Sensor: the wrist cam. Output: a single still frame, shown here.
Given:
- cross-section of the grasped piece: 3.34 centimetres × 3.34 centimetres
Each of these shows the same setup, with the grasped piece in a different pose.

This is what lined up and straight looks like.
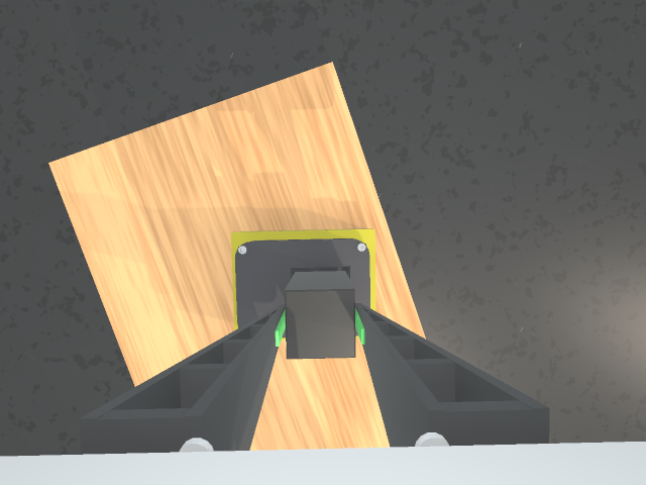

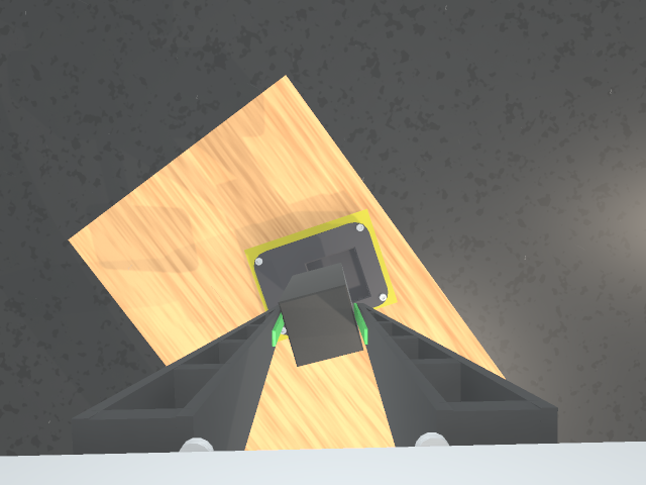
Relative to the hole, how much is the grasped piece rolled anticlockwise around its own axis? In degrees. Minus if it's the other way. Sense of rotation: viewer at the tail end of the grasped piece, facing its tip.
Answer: -3

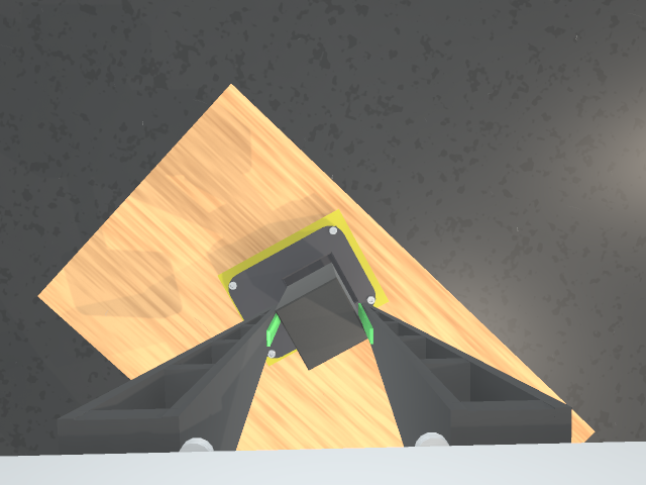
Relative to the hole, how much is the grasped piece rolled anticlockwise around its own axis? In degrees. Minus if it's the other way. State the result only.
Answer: 0

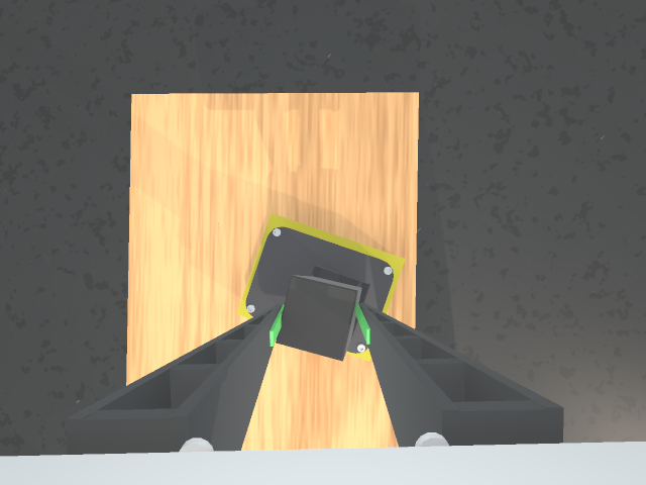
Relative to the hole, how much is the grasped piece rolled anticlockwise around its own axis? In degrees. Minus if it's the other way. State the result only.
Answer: 7

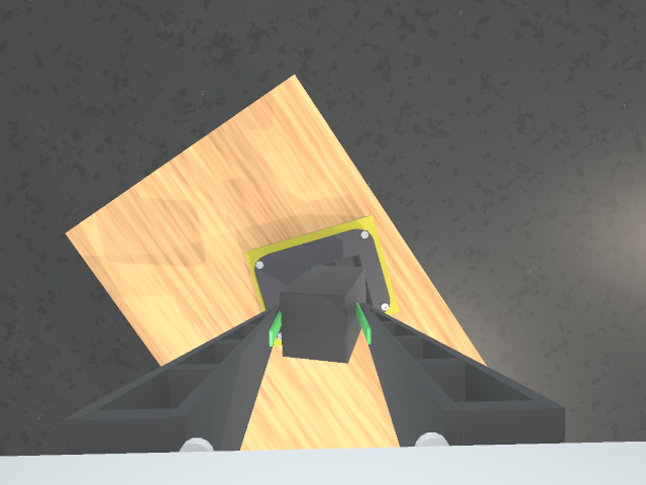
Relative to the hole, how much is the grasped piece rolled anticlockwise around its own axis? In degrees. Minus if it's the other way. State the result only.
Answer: -15

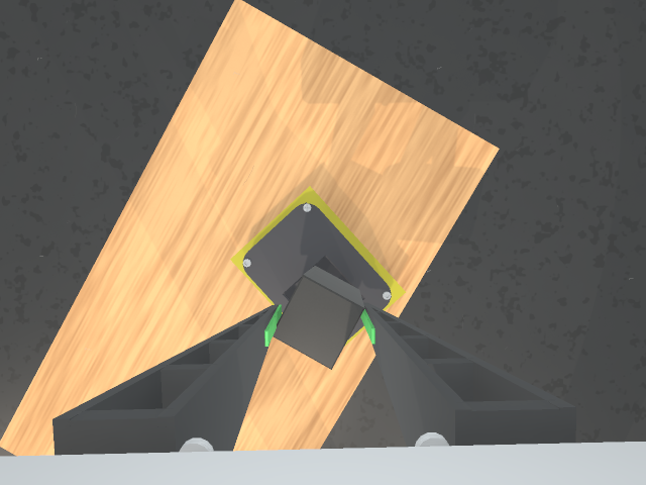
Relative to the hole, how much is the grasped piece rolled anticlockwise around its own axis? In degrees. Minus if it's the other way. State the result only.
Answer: 20

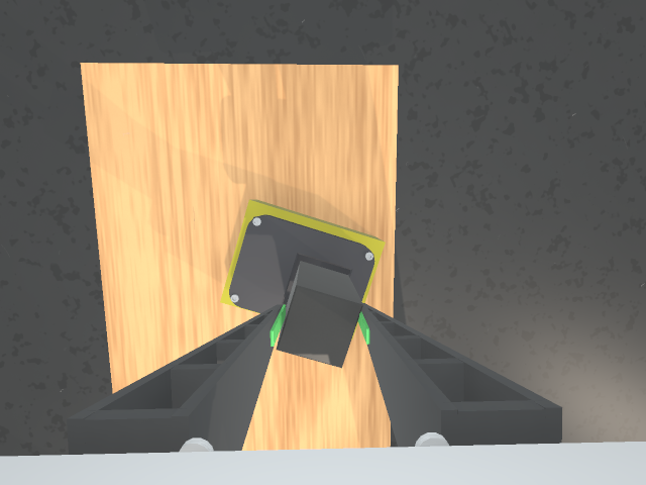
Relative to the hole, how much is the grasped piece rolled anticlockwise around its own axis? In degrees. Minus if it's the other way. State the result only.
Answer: 0

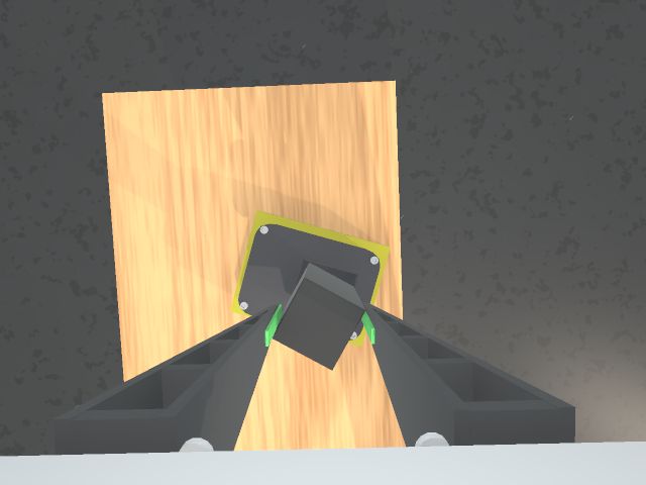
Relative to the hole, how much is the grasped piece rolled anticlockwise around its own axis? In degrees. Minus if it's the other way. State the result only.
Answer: -13
